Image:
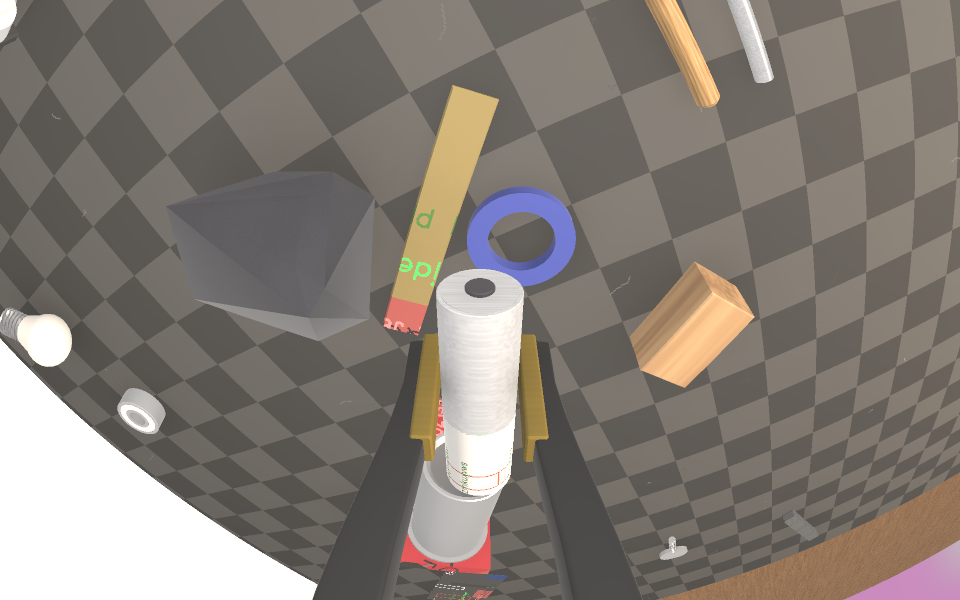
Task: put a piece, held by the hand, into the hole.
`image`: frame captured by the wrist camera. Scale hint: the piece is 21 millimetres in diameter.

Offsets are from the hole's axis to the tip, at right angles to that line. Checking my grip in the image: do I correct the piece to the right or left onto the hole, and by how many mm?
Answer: Left, 5 mm
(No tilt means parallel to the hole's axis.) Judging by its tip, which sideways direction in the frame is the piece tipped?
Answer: Right
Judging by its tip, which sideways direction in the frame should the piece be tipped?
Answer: Left
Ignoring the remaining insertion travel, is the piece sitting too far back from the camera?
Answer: No.
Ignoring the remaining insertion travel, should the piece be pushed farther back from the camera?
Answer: Yes.
